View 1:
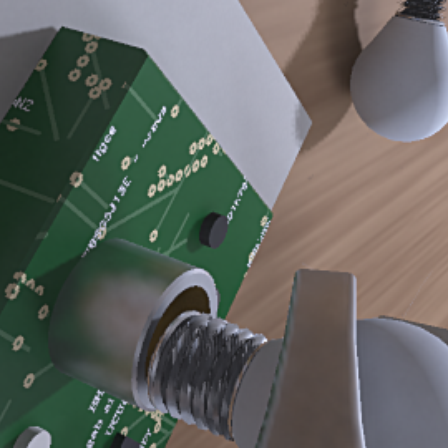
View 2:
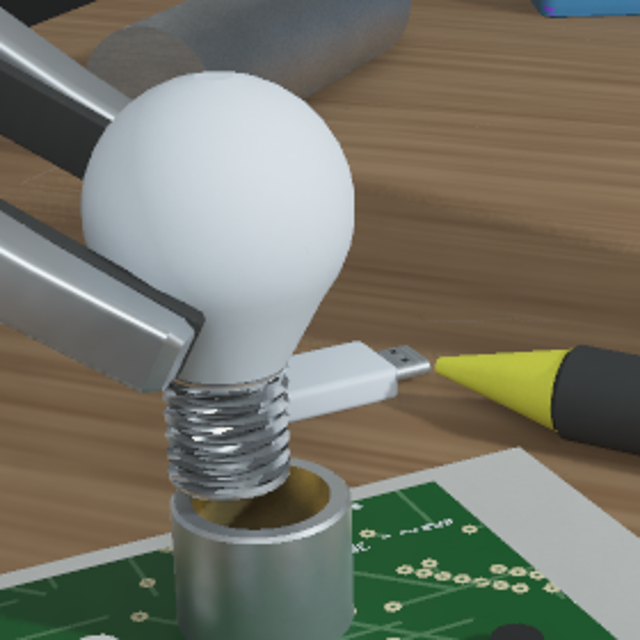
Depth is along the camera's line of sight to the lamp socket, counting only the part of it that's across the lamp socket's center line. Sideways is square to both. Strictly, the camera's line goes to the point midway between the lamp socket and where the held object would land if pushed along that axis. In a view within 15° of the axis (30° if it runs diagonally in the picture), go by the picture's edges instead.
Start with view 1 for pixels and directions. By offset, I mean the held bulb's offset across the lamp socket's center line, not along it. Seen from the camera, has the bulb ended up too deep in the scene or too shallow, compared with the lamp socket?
Too shallow
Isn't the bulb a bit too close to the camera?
Yes
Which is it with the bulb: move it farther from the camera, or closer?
Move it farther from the camera, 2.4 mm.
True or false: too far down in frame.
True
